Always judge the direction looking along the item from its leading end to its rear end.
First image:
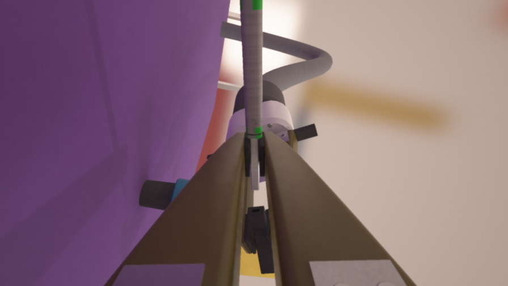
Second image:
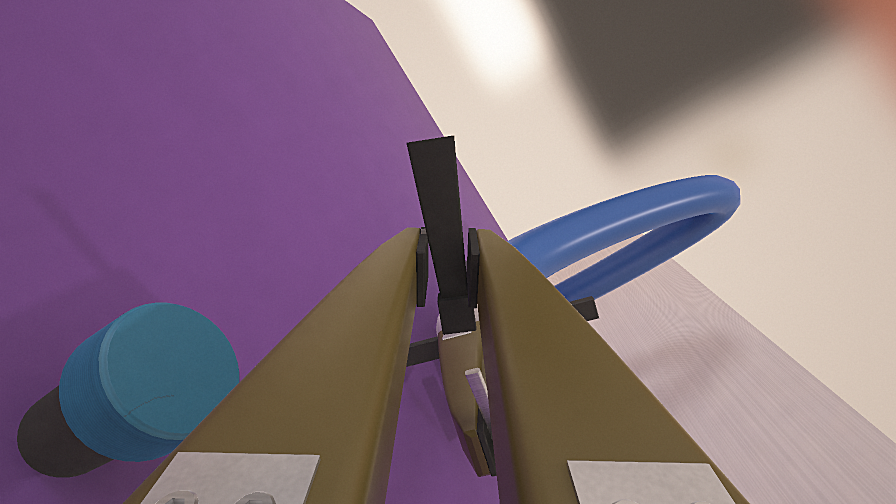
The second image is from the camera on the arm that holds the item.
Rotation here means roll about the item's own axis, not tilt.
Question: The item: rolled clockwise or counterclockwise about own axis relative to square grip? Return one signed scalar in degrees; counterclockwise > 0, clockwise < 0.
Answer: 0.7
